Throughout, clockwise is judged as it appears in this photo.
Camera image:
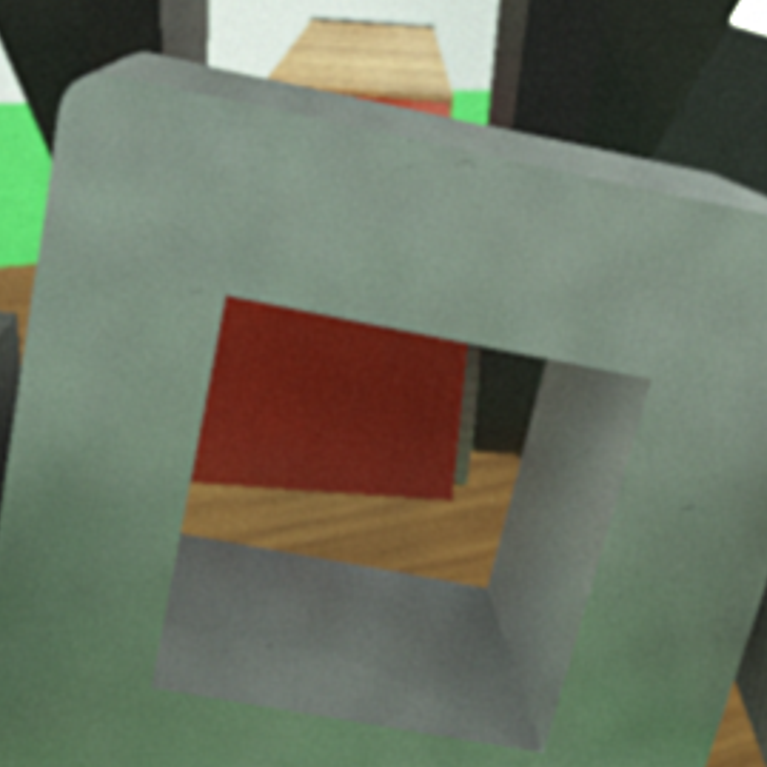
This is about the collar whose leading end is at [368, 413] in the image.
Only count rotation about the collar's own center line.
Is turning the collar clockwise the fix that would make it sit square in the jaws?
no
